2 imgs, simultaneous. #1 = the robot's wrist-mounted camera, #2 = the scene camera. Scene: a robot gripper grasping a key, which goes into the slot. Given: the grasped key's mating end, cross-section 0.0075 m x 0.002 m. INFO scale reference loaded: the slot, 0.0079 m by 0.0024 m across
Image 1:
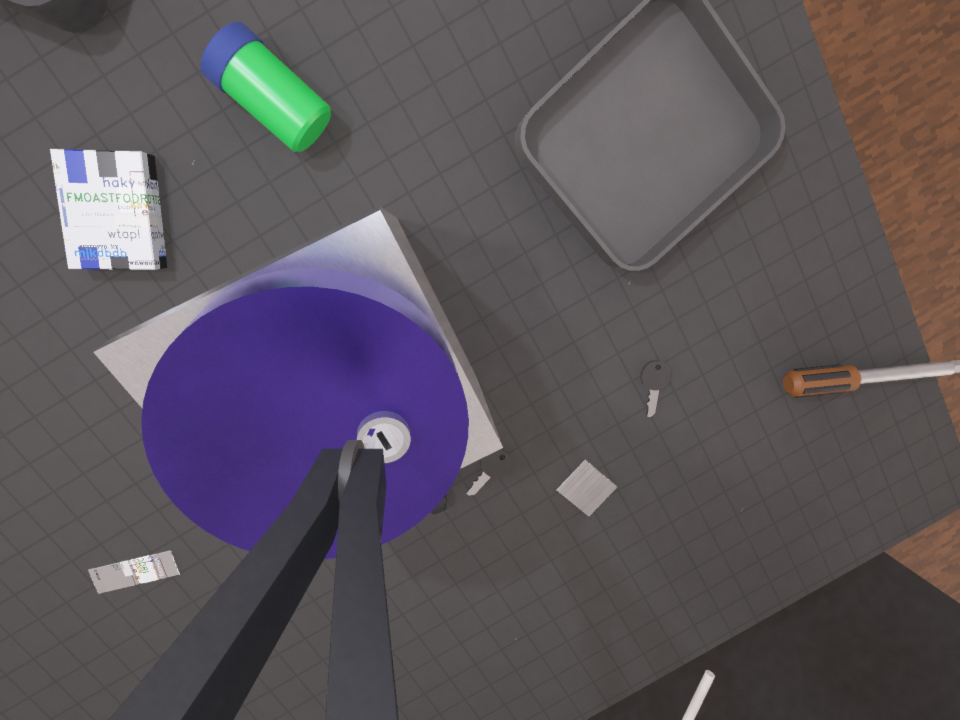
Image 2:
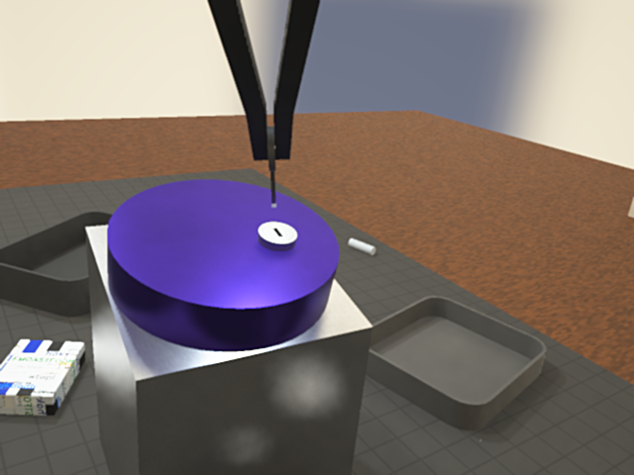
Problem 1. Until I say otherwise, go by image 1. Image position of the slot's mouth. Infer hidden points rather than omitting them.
(383, 440)
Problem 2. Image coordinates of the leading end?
(373, 431)
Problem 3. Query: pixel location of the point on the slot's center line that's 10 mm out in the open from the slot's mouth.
(384, 456)
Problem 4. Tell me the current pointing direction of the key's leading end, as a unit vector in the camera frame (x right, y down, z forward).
[0.00, -0.30, 0.95]
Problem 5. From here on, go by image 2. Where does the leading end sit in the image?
(274, 206)
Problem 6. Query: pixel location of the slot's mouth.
(277, 232)
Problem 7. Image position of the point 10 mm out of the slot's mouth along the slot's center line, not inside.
(281, 214)
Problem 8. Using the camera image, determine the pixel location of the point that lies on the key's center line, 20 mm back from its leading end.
(272, 166)
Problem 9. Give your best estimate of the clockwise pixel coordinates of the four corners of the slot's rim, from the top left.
(272, 228), (276, 227), (283, 236), (279, 237)
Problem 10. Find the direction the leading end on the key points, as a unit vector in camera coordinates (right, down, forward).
[0.01, 0.89, 0.46]
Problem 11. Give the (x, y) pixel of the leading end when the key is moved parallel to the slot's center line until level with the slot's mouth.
(271, 221)
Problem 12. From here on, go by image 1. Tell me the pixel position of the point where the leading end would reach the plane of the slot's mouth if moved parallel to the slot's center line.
(372, 418)
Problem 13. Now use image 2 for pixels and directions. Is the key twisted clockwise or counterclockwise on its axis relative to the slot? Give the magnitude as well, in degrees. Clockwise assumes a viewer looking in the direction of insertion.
25° clockwise
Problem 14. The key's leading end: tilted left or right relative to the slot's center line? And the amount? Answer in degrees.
11° right
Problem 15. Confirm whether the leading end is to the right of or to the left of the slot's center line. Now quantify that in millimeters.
3.8 mm left
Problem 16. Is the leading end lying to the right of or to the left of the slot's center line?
left
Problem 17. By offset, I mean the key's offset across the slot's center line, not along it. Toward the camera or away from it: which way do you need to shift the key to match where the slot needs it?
Toward
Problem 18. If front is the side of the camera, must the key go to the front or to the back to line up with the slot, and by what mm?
To the front, 8.6 mm.
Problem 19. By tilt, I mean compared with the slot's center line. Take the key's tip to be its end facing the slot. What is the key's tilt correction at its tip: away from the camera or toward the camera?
The tip needs 5° away from the camera.
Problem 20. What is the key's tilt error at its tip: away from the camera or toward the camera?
The tip is off by 5° toward the camera.
